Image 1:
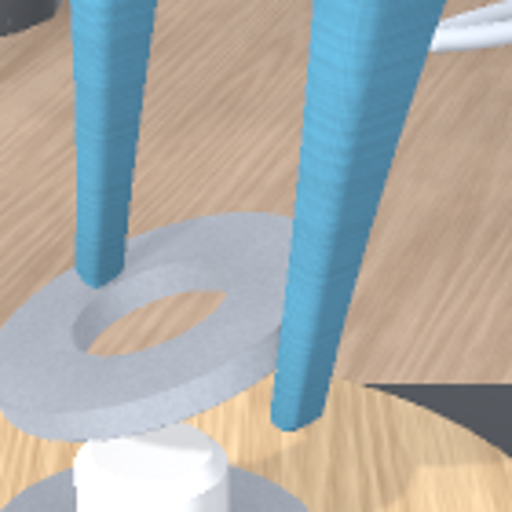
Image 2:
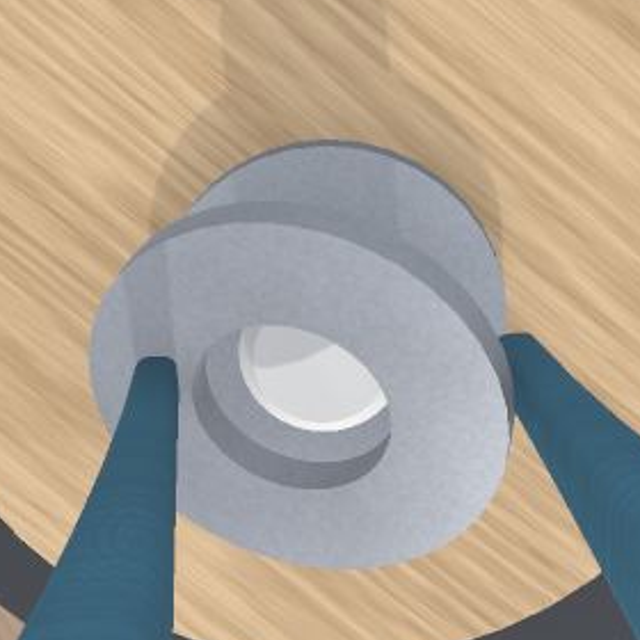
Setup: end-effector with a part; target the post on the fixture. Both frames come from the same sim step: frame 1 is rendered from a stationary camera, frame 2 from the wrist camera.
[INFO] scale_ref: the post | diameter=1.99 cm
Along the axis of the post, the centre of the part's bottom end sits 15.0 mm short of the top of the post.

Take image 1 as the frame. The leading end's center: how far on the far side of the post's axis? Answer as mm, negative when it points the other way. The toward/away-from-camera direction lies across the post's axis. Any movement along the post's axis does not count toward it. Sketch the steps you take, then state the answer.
Image 1: leading end at (162, 336), post at (150, 448)
Image 2: leading end at (301, 384), post at (320, 361)
Let g be the gap along the axis, d the offset away from image 1's camera, and s the offset to the right in image 1
s ≈ 1.8 mm
In image 1 it looks 14.2 mm out along the axis: 0.86 g + 0.52 d = 14.2
In image 2 it looks -1.6 mm across the axis (right is positive): -0.88 d + 0.47 s = -1.6
Solving: g = 14.8 mm, d = 2.8 mm
Final answer: 2.8
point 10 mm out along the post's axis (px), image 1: (149, 381)
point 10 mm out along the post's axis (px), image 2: (314, 393)
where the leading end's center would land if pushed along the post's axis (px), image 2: (311, 336)
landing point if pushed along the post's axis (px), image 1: (164, 437)
